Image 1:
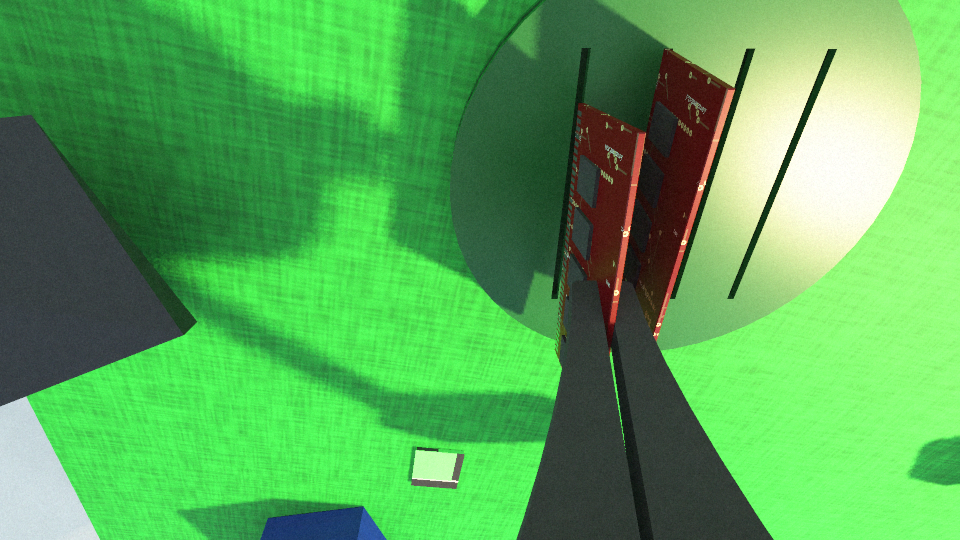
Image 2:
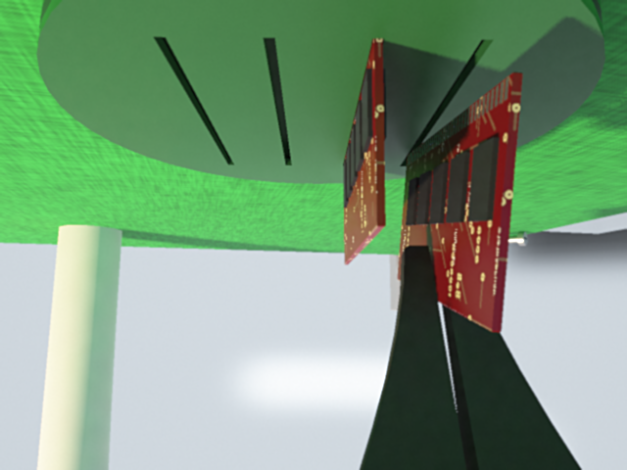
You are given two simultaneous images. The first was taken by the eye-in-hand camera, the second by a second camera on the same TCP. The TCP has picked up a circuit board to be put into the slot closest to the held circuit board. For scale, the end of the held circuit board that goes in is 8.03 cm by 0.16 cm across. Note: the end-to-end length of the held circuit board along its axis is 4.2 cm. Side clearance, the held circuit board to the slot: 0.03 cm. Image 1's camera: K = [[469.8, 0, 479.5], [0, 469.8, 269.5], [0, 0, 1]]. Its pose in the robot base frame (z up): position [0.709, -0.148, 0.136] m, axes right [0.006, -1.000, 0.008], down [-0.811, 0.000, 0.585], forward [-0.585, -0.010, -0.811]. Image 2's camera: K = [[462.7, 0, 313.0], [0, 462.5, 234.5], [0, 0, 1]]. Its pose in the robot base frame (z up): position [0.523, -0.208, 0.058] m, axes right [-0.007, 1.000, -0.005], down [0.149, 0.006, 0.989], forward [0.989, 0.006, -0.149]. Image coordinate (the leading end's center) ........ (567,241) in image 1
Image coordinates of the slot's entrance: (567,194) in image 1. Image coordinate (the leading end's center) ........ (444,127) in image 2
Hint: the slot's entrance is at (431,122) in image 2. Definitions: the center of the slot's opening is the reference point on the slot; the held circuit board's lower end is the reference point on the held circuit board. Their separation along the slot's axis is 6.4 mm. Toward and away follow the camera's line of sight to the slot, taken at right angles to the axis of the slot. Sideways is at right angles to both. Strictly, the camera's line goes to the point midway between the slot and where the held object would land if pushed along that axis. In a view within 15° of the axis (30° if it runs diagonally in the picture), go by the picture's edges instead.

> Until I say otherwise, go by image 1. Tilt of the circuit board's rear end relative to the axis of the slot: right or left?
right
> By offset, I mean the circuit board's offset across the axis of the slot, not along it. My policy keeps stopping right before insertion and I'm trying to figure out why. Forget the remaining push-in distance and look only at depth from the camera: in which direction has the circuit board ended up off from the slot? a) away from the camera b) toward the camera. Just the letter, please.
a
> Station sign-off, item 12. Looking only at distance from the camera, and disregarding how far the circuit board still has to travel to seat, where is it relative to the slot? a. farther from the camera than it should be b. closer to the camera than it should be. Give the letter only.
a
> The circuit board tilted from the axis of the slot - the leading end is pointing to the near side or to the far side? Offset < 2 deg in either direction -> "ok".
far side
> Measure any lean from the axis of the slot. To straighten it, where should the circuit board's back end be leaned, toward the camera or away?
It should be leaned away from the camera.
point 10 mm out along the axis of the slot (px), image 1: (573,210)
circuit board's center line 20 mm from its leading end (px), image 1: (586,271)
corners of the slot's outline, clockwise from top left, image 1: (581,52), (590,53), (558,296), (551,296)
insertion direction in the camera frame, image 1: [-0.01, -0.58, 0.81]
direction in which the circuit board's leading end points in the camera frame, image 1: [-0.08, -0.45, 0.89]
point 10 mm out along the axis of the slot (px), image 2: (433,157)
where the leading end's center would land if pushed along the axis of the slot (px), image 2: (443,103)
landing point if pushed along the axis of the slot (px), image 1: (564,230)
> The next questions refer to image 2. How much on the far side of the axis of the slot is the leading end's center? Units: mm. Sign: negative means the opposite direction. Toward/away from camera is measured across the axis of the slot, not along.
-12.2
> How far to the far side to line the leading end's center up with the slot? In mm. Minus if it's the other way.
12.2
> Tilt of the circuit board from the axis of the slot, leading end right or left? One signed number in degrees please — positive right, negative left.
7
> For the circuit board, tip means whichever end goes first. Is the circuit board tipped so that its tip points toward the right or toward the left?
Its tip points toward the right.
